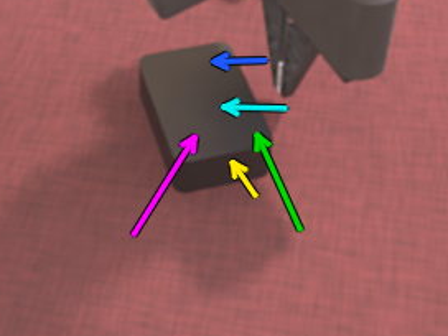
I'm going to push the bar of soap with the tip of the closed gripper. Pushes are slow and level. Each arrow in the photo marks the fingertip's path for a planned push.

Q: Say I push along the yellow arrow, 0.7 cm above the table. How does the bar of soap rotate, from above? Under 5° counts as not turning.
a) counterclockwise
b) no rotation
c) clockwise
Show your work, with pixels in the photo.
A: The push goes from (255, 195) to (232, 162).
In the photo, it goes mostly up.
The center of mass is at (203, 114). Projected to the push's height, it's at (202, 121).
The push's line passes through the center of mass.
Pushing up, through the center of mass, slides it with almost no turn.
Answer: b
